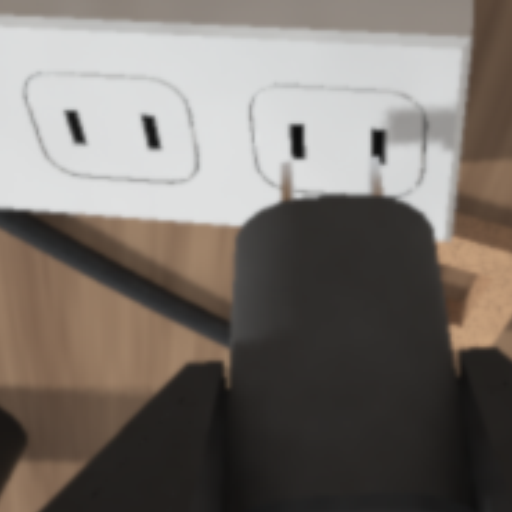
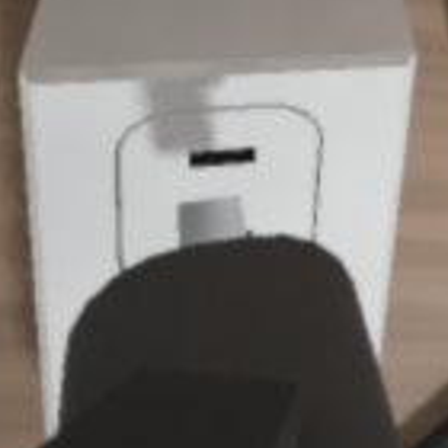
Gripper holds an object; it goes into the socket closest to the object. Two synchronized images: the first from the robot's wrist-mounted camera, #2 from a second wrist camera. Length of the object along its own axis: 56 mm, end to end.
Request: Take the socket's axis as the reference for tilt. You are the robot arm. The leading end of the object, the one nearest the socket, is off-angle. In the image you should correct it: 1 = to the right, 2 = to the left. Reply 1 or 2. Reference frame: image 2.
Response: 1

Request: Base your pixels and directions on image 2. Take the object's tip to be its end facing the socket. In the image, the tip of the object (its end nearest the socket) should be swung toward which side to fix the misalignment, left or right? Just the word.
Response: right

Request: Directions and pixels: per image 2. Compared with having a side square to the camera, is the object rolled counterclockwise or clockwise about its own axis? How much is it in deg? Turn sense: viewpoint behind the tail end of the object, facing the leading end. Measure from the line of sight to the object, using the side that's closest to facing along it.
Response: clockwise, 4.5°

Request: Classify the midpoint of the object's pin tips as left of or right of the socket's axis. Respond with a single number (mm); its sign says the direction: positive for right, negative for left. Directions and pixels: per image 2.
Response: -1.2

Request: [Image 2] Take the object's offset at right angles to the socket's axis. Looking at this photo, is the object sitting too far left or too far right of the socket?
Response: It's sitting too far left.

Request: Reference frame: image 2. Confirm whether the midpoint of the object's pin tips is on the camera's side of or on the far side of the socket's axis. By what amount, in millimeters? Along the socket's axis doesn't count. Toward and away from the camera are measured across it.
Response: camera's side, 0.1 mm

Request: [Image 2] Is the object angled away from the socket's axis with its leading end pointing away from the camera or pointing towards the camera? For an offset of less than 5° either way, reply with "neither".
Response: away

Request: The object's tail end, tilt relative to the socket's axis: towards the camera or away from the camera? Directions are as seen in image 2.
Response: towards
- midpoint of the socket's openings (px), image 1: (337, 144)
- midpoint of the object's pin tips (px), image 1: (331, 172)
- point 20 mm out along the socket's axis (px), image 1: (319, 235)
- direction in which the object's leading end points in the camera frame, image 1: [-0.03, -0.75, 0.66]
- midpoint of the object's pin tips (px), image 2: (208, 254)
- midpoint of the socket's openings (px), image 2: (221, 200)
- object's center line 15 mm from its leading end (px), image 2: (217, 350)
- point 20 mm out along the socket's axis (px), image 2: (218, 344)
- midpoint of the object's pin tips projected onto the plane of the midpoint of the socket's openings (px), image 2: (210, 201)
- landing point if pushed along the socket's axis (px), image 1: (338, 138)

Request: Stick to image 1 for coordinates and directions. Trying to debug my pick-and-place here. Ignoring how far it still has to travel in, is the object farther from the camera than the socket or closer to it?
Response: Closer

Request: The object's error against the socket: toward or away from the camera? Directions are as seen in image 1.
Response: Toward
